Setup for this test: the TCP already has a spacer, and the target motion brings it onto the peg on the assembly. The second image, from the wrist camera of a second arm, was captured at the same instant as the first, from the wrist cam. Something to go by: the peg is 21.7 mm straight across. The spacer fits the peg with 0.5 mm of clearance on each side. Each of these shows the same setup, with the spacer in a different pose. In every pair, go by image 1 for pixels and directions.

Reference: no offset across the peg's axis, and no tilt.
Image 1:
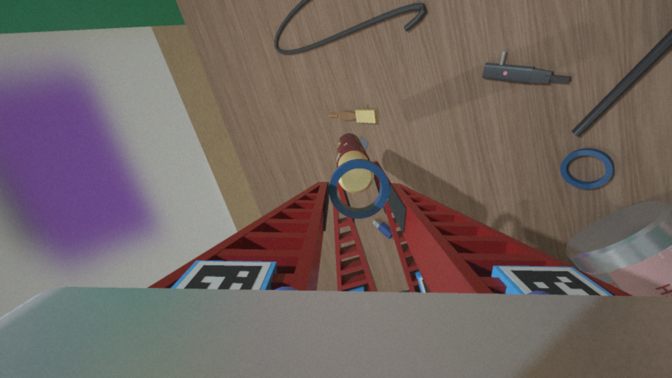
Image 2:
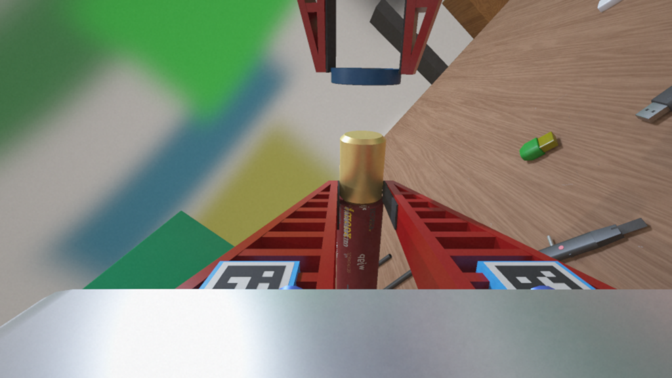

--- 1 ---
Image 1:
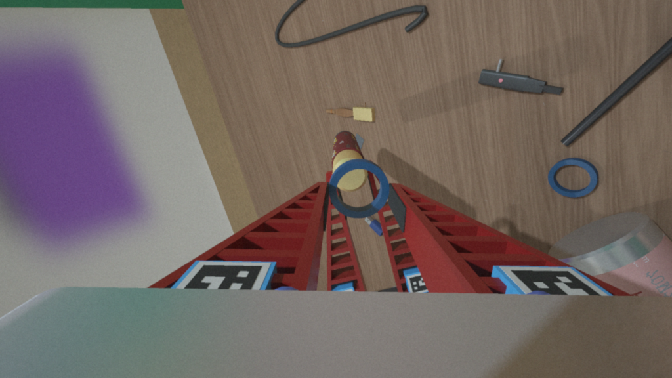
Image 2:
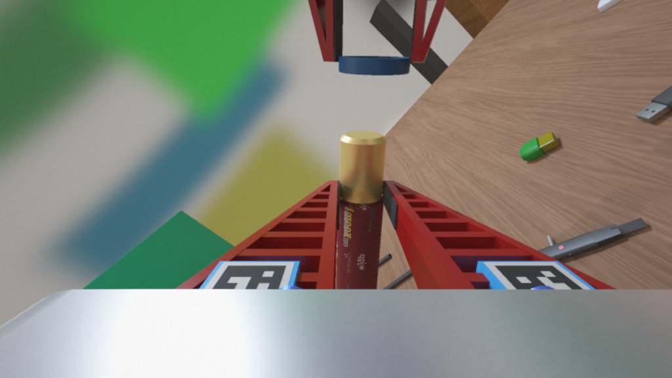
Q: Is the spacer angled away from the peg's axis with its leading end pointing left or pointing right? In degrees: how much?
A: Left, 1°
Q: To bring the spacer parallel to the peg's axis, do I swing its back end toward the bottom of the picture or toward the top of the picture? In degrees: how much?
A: Up, 3°
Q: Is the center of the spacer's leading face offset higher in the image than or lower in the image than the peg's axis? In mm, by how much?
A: Higher, 1.2 mm
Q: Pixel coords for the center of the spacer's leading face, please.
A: (358, 186)
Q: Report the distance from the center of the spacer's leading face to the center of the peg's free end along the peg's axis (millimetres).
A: 27.1 mm
